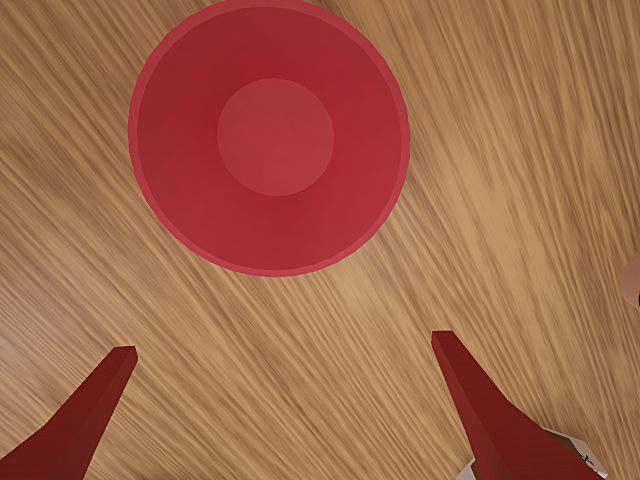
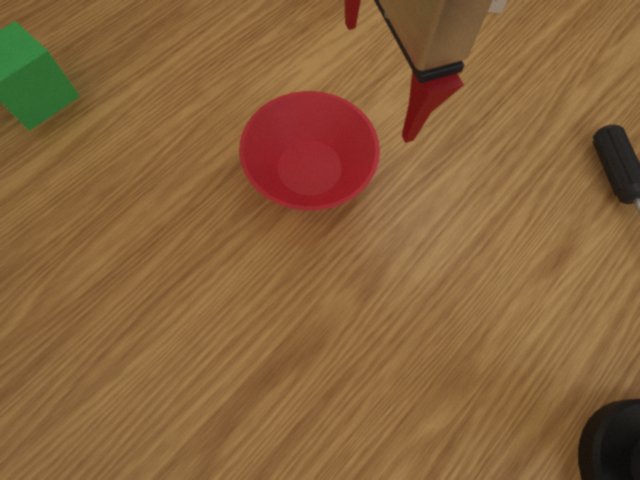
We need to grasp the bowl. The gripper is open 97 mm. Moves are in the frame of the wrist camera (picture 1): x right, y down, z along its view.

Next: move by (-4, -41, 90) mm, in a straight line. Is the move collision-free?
No.
